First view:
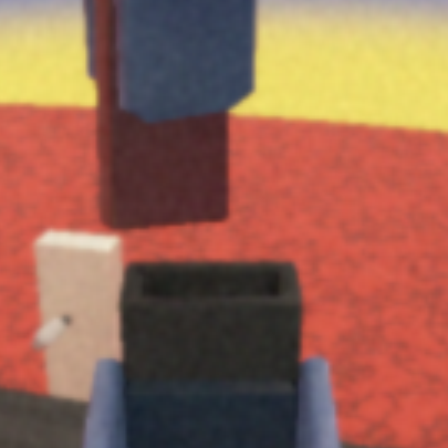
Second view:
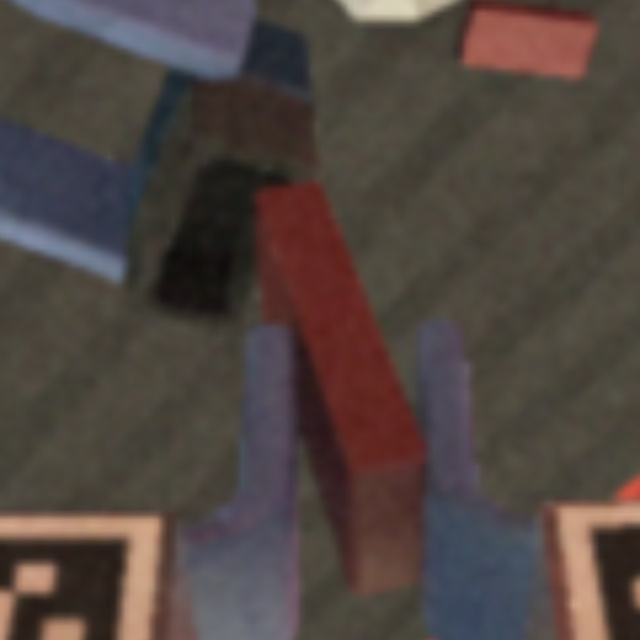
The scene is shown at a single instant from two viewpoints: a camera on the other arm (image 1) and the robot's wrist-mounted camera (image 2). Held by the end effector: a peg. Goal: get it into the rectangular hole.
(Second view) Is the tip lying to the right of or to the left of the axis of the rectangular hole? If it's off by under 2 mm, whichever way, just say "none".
Right
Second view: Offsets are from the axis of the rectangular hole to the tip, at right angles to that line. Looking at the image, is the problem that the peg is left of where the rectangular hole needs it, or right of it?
It's right of it.
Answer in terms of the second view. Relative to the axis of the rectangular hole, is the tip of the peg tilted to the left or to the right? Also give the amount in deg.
Left, 11°
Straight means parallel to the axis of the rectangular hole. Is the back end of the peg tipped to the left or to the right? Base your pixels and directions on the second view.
right
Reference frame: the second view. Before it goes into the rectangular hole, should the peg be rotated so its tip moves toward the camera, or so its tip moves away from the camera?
It should be rotated so its tip moves away from the camera.
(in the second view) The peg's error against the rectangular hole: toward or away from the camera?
Toward
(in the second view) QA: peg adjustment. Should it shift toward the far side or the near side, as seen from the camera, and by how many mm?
Far side, 3 mm
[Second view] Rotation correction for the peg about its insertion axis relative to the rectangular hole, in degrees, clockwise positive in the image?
+23
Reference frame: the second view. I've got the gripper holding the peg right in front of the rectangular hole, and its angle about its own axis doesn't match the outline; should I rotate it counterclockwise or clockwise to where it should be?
Rotate it 23° clockwise.
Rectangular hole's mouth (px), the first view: [210, 279]
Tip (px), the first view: [164, 222]
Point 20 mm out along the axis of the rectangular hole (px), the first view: [210, 113]
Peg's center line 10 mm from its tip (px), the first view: [163, 138]
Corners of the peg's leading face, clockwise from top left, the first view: [102, 224], [210, 214], [226, 221], [114, 231]
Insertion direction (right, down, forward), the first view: [0.00, 0.88, 0.48]
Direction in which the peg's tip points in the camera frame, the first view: [0.01, 0.96, 0.29]
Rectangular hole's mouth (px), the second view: [217, 245]
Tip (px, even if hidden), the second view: [289, 250]
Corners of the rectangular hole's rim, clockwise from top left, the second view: [207, 157], [293, 181], [227, 325], [146, 304]
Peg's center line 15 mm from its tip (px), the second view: [336, 381]
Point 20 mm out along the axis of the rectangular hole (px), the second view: [219, 408]
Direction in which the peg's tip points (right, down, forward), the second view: [-0.25, -0.67, 0.70]
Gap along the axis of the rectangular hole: 5 mm
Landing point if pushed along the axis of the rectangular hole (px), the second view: [286, 210]
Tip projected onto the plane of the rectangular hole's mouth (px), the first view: [165, 264]
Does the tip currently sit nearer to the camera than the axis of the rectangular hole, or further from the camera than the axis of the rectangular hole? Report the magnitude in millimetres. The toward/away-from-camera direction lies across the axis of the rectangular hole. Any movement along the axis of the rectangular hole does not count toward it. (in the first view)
Further, 4 mm
